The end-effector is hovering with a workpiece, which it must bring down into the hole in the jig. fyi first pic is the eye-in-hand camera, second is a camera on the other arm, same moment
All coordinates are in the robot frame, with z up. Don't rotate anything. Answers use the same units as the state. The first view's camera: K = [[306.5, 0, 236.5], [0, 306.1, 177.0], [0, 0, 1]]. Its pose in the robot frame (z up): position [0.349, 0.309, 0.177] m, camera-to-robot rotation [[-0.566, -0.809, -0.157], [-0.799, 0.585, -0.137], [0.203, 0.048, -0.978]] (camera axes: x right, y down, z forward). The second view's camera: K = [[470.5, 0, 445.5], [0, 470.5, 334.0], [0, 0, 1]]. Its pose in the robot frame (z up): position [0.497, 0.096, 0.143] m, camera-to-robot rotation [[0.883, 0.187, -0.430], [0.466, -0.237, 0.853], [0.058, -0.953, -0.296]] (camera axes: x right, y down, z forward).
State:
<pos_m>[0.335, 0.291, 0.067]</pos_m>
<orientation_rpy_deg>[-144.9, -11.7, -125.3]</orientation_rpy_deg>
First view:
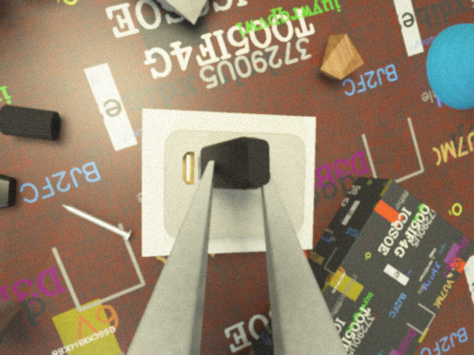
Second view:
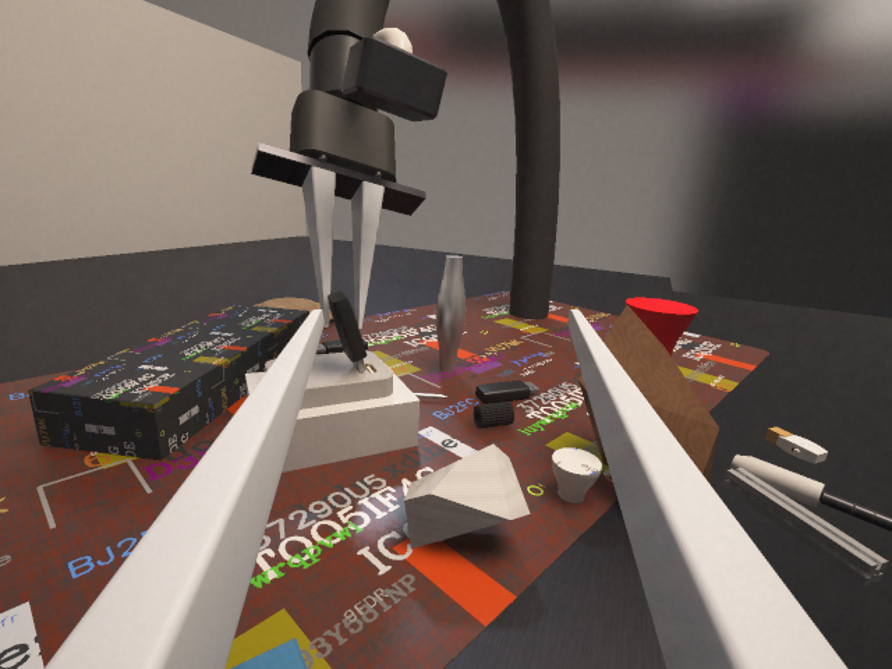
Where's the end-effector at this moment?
[0.335, 0.291, 0.067]
